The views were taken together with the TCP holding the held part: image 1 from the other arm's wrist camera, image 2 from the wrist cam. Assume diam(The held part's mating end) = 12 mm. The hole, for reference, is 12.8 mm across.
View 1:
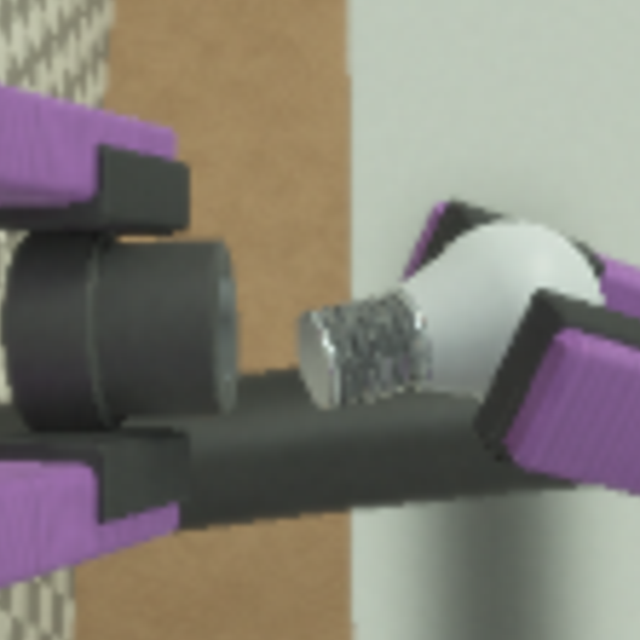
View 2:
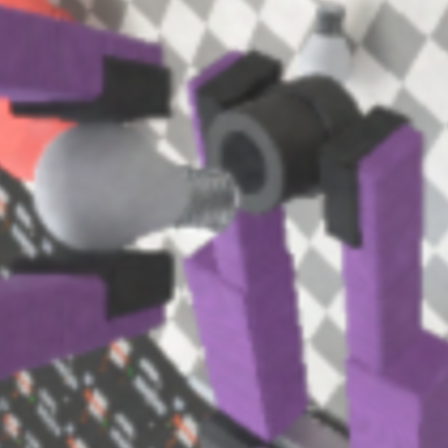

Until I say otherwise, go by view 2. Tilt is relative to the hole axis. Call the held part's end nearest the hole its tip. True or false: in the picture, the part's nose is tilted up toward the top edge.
False
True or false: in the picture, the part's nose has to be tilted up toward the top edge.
True
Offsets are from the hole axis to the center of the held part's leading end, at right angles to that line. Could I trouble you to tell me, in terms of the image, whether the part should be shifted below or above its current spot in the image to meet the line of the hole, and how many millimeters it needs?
Above, 5.0 mm
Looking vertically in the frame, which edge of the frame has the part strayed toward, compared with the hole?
The bottom edge
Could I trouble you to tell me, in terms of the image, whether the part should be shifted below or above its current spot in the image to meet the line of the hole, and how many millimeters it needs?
Above, 5.0 mm
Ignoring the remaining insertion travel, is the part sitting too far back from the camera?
No.
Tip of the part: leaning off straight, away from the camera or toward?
Away
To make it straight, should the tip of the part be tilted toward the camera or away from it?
The tip should be tilted 7° toward the camera.
